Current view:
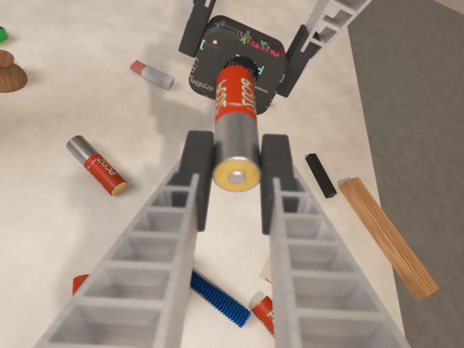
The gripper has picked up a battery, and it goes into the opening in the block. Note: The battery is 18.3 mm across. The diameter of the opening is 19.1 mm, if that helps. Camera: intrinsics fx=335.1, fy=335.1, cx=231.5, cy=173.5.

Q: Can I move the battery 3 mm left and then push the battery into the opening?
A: Not yet. That move goes the wrong way. Swing the battery's rear end 3 deg left and 8 deg towards the camera, pivoting on its leading end. Shift the battery 3 mm right. Then push it straight in.
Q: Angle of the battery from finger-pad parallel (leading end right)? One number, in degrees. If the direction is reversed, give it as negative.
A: -3
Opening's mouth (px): (240, 74)
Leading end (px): (235, 82)
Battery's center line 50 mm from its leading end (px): (236, 149)
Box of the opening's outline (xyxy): [222, 56, 258, 91]
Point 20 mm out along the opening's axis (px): (239, 89)
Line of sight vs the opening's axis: 21 deg
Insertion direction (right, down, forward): [0.04, -0.61, 0.79]
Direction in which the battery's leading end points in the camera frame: [-0.01, -0.72, 0.69]
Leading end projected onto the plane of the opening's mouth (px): (235, 73)
